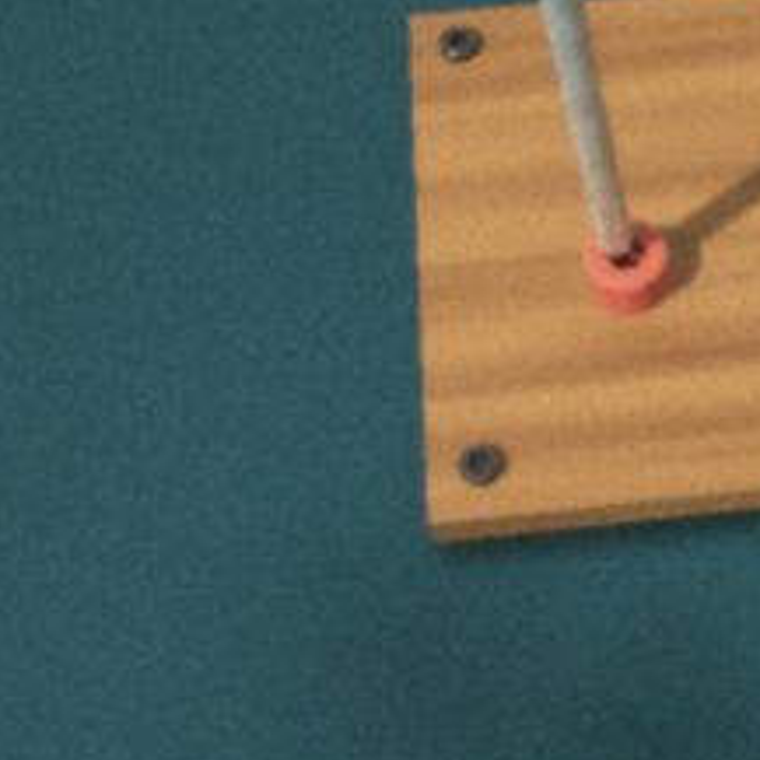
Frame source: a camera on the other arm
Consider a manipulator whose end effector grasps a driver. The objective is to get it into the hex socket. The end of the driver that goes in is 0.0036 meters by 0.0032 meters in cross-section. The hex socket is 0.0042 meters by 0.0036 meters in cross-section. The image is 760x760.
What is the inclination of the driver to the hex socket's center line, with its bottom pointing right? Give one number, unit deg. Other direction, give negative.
1.7

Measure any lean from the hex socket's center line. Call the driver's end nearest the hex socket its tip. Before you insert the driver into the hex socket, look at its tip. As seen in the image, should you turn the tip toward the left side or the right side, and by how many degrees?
The left side, 1.7 degrees

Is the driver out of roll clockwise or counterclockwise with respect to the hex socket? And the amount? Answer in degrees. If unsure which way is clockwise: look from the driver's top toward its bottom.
Can't tell exactly from this view: probably between 4.0° clockwise and 24.0° counterclockwise. I'd look again from closer, or from another side.

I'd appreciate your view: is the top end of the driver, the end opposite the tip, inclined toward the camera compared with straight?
Yes

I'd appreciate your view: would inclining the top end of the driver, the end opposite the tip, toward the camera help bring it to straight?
No

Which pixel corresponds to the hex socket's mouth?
(626, 252)

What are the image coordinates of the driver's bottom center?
(616, 242)

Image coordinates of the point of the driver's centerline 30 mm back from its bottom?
(577, 66)

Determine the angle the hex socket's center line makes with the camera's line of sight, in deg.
34.9°

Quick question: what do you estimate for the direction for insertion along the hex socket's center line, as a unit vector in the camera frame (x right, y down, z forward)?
[0.02, 0.46, 0.89]

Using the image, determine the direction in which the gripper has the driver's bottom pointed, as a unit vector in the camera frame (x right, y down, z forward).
[0.04, 0.42, 0.91]

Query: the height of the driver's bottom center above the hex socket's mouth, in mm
2 mm

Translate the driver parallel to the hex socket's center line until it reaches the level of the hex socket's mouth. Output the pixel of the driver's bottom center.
(617, 251)

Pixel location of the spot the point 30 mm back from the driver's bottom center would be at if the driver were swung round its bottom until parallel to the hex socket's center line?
(585, 52)

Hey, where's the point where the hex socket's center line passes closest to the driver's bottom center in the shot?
(625, 243)
